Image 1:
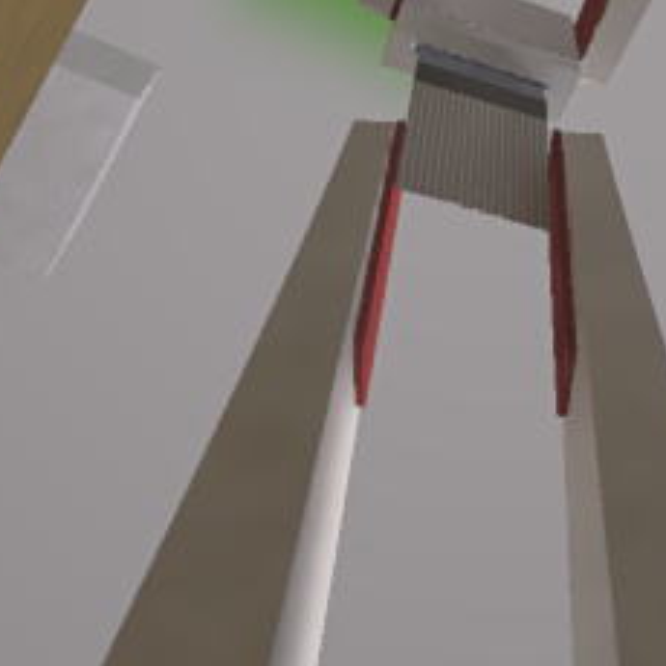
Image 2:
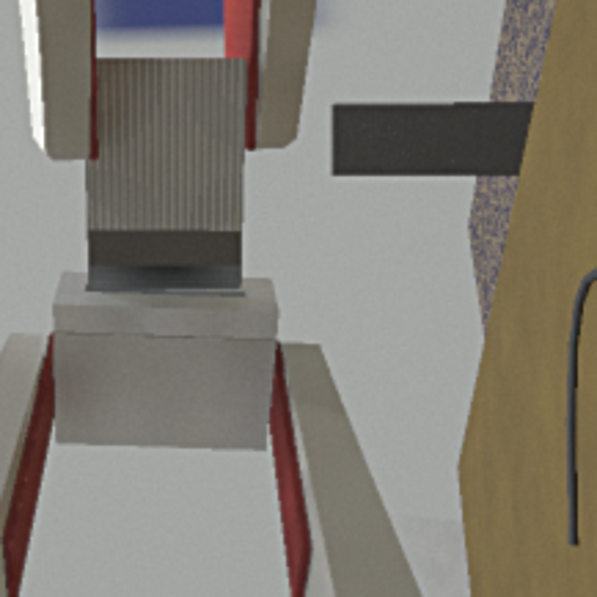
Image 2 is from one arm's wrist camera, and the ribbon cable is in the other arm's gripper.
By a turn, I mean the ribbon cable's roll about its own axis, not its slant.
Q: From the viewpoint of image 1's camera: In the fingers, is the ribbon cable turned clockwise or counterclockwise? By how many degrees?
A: clockwise, 17°
